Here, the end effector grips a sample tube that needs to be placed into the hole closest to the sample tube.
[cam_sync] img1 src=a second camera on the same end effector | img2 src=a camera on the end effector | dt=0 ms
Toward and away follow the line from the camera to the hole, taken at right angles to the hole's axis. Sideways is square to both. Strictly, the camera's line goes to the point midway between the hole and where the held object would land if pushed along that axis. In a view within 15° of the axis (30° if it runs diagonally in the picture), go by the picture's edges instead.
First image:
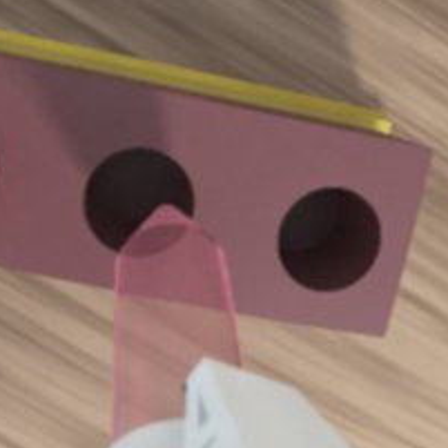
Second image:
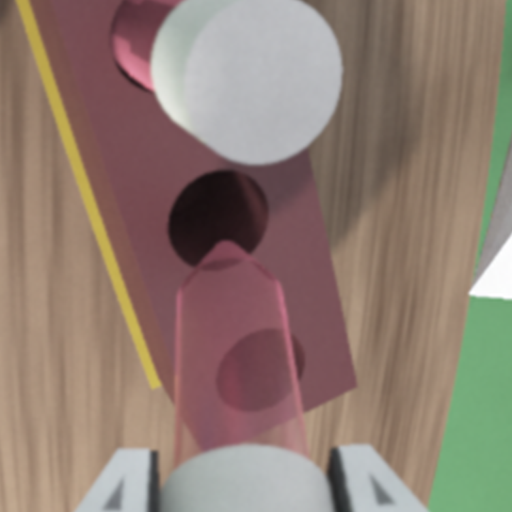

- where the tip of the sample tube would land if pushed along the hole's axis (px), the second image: (221, 246)

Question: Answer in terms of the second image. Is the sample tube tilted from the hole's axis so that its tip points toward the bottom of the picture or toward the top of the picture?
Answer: up

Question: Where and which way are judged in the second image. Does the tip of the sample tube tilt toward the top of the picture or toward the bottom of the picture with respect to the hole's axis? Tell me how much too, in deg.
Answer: 20.2° up
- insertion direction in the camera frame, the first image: [-0.01, -0.07, 1.00]
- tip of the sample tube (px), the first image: (166, 215)
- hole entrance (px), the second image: (219, 221)
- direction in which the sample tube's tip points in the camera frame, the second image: [0.00, -0.42, 0.91]

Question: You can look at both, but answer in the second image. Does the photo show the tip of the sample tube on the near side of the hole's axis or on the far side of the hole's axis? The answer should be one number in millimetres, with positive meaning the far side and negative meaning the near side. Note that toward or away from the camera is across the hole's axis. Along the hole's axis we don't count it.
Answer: 5

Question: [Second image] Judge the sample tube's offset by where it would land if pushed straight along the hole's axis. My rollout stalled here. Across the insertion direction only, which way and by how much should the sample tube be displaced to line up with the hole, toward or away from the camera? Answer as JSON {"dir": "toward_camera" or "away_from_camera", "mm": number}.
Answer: {"dir": "toward_camera", "mm": 5}
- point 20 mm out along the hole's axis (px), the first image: (141, 224)
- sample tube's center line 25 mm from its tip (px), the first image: (172, 296)
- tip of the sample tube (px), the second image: (226, 251)
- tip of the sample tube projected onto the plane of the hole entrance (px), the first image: (166, 213)
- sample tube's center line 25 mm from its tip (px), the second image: (232, 328)

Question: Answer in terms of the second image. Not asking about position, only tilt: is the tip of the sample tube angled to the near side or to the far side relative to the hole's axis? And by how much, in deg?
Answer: 5.8° to the far side
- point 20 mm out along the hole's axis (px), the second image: (259, 259)
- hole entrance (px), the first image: (139, 203)

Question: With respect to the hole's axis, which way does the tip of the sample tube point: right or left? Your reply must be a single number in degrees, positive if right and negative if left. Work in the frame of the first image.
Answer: 0.4

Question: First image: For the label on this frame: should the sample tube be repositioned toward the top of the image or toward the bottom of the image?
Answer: Top
